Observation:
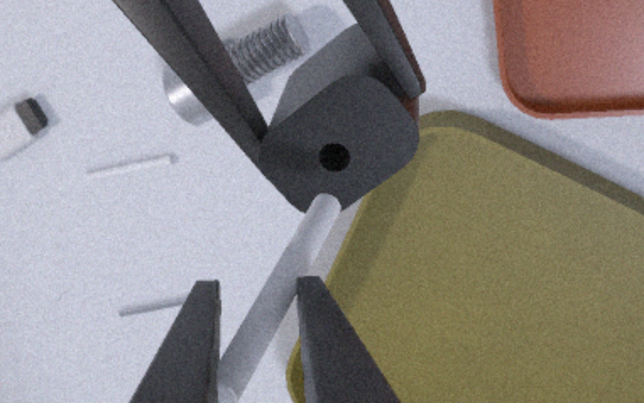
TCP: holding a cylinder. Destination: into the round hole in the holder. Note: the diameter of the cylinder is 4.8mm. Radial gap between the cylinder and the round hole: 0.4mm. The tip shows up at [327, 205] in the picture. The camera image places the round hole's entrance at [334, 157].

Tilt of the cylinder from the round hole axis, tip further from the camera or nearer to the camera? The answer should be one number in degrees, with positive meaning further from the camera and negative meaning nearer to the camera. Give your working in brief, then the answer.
Tip at [327, 205]
30 mm back along its center line: [266, 314]
If it were straight, that would be at [306, 301]
The difference has a component of 24.4 px further from the camera
At about 5.83 px/mm, that's 24.4 / 5.83 = 4.2 mm
Its back end leans asin(4.2 / 30) = 8° that way, so its tip points nearer to the camera
Answer: -8
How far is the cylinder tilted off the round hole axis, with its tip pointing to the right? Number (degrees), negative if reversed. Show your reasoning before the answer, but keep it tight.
Tip at [327, 205]
30 mm back along its center line: [266, 314]
If it were straight, that would be at [306, 301]
The difference has a component of 37.0 px to the left
At about 7.04 px/mm, that's 37.0 / 7.04 = 5.3 mm
Its back end leans asin(5.3 / 30) = 10° that way, so its tip points to the right
Answer: +10
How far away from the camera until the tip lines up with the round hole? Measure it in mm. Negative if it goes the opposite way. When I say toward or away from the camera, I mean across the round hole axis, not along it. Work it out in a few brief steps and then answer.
Tip at [327, 205], round hole at [334, 157]
Gap along the axis ≈ 11.9 mm
Pushed straight in, it lands at [333, 175]
Its miss has a component of 18.1 px further from the camera
Scale that way ≈ 5.04 px/mm
Offset = 18.1 / 5.04 = 3.6 mm
Answer: -3.6
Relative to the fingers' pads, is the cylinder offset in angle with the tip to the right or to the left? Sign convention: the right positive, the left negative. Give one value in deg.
+22
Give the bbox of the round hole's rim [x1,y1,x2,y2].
[318, 142, 350, 171]
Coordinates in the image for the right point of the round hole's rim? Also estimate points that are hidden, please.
[349, 160]
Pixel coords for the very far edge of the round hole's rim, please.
[331, 171]
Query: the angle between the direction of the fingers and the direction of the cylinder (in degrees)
25 deg
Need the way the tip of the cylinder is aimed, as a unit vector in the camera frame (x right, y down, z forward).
[0.39, -0.54, 0.75]
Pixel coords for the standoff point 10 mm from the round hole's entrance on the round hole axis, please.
[329, 181]
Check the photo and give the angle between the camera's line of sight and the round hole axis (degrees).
24 deg
